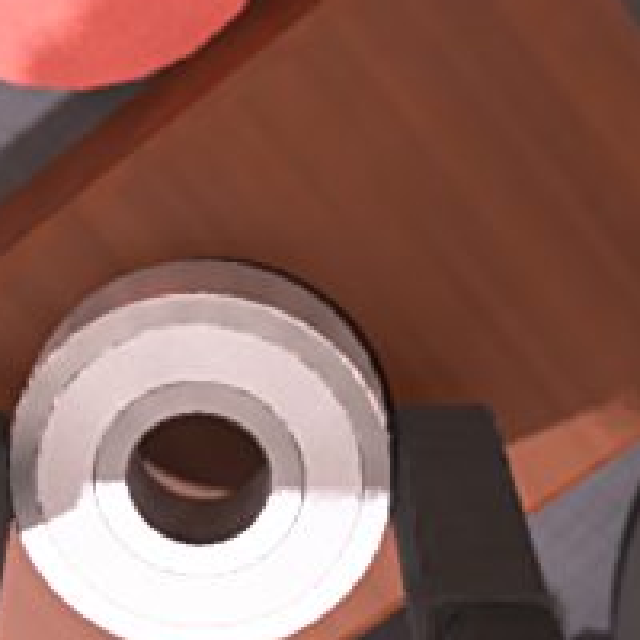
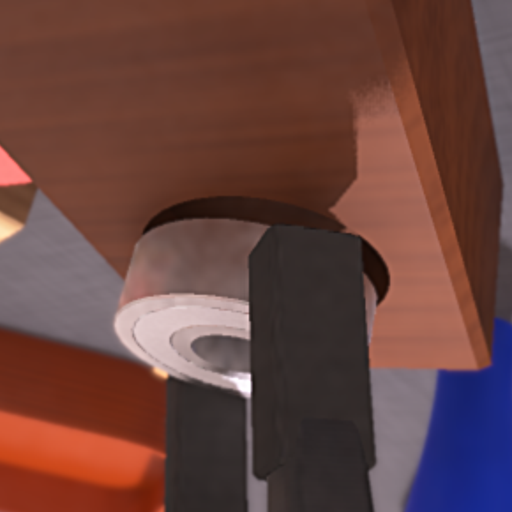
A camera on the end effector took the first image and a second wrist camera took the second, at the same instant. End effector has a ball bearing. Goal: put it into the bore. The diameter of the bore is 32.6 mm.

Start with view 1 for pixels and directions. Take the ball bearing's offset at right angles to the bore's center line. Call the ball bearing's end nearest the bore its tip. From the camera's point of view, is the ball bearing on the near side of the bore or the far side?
The near side.
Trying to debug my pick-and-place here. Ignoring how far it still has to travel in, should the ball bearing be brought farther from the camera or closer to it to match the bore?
Farther
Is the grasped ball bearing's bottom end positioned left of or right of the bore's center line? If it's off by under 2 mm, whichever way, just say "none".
none
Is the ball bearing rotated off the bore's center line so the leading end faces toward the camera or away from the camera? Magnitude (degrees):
0 degrees
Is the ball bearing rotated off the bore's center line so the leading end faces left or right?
right
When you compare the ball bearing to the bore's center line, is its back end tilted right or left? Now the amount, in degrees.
left, 2 degrees
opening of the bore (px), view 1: (211, 432)
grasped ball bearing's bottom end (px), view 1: (204, 434)
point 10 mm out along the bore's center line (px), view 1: (211, 479)
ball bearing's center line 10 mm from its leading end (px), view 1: (198, 480)
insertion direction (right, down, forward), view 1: [0.01, -0.30, 0.95]
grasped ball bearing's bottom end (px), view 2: (254, 284)
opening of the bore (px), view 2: (264, 269)
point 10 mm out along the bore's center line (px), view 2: (250, 338)
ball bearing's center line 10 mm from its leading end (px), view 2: (238, 355)
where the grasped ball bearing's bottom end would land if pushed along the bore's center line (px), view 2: (257, 269)
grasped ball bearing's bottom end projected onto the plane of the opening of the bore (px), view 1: (204, 424)
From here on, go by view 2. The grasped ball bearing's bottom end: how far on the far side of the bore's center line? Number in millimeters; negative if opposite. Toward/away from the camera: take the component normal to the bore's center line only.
0.5
